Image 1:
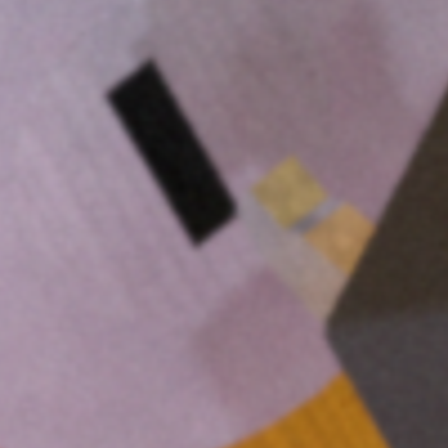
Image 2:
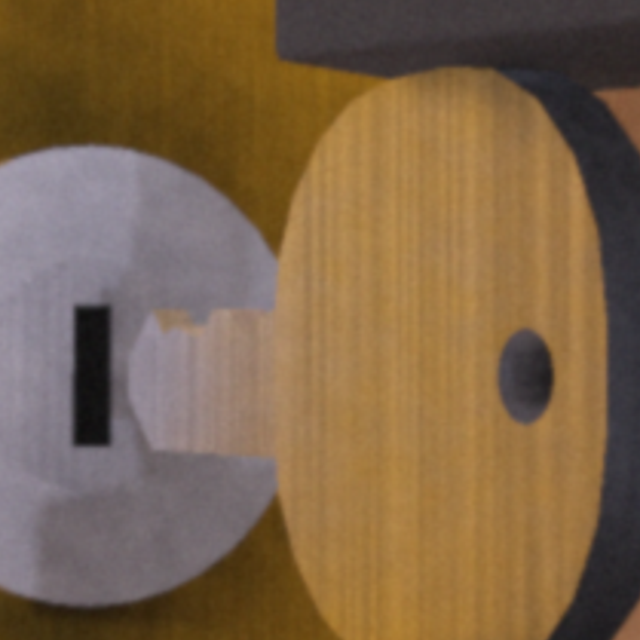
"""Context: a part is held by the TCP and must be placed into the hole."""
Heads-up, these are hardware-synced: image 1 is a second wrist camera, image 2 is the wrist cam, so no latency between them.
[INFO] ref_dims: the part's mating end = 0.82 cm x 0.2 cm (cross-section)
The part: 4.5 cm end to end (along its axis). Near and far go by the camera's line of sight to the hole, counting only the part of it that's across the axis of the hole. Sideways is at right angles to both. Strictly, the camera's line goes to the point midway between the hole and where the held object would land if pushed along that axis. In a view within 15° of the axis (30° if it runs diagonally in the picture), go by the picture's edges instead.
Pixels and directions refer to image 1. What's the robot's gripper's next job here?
It's lined up and straight, so slide it straight in.
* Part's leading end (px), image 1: (270, 218)
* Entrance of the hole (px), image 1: (173, 154)
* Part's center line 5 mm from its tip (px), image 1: (339, 263)
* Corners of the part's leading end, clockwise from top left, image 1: (236, 211), (278, 178), (305, 224), (263, 257)
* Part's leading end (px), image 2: (145, 376)
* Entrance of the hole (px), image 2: (91, 375)
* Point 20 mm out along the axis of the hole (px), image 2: (247, 376)
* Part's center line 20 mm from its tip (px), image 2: (320, 376)
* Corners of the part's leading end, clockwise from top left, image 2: (129, 355), (162, 355), (162, 398), (129, 398)
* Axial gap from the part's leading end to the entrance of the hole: 0.008 m
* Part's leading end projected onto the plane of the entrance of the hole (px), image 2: (92, 376)
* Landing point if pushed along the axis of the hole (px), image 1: (174, 154)

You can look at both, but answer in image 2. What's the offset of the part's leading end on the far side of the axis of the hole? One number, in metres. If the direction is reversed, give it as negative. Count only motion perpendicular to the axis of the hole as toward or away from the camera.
0.000
